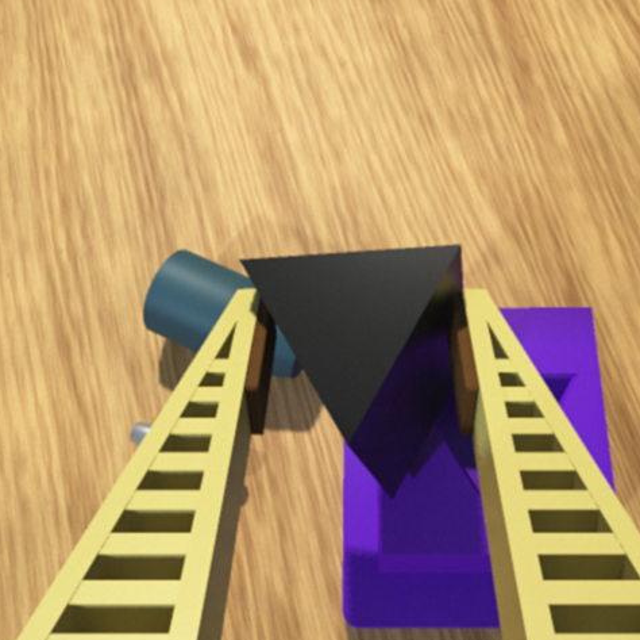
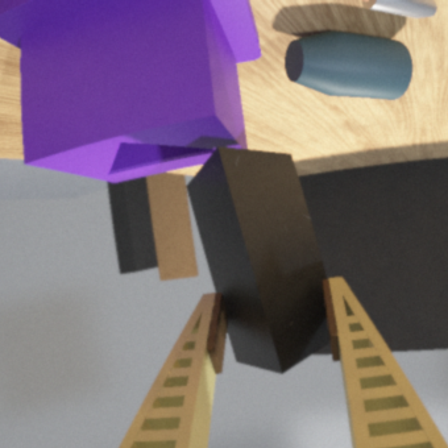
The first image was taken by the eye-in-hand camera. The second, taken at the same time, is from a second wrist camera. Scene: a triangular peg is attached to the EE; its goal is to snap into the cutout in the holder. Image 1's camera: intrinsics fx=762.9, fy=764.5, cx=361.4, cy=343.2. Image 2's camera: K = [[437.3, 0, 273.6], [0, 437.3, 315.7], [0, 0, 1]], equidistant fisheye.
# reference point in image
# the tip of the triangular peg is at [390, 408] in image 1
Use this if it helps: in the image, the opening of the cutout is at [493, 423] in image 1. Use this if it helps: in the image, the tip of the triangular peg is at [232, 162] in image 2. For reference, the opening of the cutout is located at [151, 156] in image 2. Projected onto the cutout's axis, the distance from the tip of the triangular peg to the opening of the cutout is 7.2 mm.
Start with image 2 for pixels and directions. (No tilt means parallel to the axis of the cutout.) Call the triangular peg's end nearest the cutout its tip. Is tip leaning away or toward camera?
away
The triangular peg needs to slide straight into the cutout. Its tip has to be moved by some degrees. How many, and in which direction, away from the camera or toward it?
5.1 degrees, toward the camera.
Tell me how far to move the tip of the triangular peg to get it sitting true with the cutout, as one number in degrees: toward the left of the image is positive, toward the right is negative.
-7.4°
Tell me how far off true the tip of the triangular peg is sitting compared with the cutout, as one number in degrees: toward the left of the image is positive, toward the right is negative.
7.4°
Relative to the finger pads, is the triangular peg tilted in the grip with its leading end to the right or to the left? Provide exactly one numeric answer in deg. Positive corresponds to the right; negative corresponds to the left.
-8.4
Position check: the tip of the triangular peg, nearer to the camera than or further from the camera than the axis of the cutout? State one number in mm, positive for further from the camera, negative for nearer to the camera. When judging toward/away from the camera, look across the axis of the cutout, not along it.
-4.7
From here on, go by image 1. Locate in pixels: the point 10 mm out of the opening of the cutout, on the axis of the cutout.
[499, 411]
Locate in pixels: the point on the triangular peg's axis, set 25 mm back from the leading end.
[378, 381]
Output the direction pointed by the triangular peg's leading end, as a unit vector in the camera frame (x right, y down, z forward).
[0.15, 0.32, 0.93]
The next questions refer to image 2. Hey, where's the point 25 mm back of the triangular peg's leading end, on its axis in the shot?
[251, 232]
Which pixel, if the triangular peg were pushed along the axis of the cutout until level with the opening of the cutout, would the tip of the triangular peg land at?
[229, 142]
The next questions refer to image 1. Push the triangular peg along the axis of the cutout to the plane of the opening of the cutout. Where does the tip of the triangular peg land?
[390, 416]
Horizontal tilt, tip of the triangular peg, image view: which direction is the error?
Right
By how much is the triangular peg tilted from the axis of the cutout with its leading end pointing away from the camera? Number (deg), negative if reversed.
+5.9
